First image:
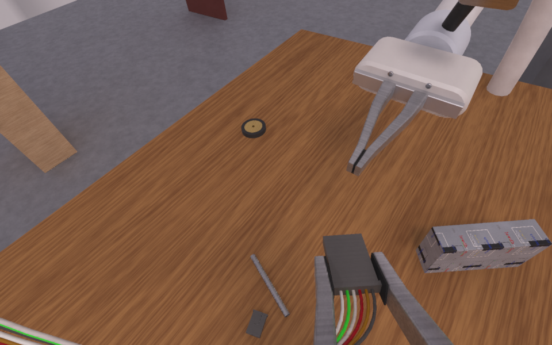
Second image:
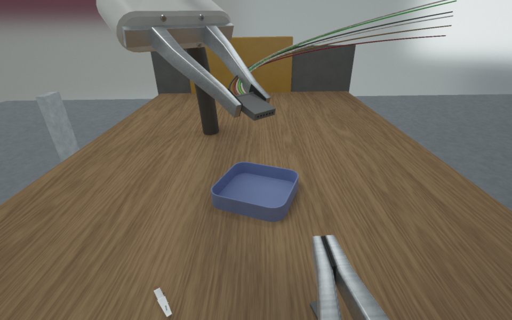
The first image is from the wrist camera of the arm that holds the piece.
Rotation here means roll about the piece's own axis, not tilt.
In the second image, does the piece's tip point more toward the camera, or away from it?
Toward
